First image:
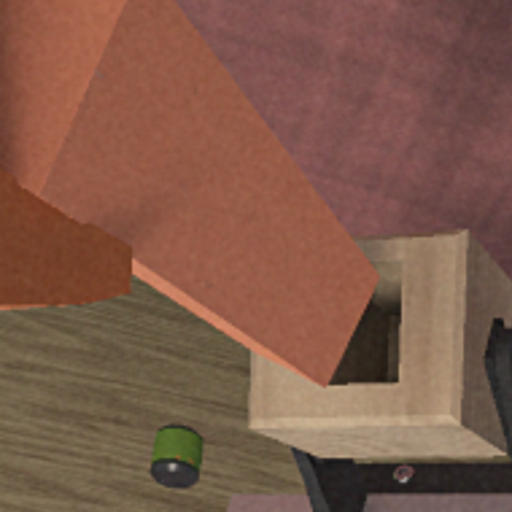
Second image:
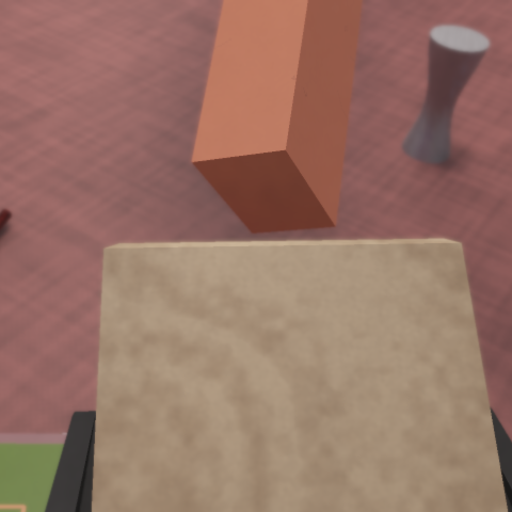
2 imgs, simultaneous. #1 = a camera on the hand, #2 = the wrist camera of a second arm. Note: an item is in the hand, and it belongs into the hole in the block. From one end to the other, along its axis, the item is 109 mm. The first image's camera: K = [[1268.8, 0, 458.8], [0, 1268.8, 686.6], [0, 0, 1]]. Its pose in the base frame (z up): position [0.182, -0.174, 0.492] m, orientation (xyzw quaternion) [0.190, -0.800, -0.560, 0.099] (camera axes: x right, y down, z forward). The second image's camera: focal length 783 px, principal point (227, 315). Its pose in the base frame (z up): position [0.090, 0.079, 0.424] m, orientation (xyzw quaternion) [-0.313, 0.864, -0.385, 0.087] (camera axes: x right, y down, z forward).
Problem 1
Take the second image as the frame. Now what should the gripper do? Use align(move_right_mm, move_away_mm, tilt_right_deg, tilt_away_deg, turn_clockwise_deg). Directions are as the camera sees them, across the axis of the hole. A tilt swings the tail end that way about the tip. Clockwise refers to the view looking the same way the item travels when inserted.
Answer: align(1.7, 2.7, -11, 3, -26)
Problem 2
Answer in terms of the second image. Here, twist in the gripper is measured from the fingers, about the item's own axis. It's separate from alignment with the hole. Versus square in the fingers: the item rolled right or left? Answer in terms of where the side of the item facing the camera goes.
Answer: Left
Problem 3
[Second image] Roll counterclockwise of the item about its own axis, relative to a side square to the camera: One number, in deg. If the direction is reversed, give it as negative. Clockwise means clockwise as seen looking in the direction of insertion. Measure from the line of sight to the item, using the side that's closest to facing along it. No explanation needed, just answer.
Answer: -27
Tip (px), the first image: (317, 314)
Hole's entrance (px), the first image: (361, 323)
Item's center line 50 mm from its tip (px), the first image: (229, 234)
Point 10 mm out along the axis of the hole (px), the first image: (340, 308)
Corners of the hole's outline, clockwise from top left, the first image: (324, 264), (403, 259), (398, 383), (320, 385)
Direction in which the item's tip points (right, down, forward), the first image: [0.11, -0.09, 0.99]
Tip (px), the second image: (267, 196)
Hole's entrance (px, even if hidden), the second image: (285, 302)
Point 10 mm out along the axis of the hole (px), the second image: (281, 238)
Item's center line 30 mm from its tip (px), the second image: (293, 27)
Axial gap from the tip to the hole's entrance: 15 mm
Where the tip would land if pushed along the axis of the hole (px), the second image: (272, 294)
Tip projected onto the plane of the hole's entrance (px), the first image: (351, 337)
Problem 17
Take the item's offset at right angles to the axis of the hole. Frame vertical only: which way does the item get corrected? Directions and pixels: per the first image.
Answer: Toward the top
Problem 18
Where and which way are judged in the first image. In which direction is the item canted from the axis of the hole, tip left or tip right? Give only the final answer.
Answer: Left
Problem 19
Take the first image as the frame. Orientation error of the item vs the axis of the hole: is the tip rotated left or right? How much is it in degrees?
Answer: Left, 10 degrees
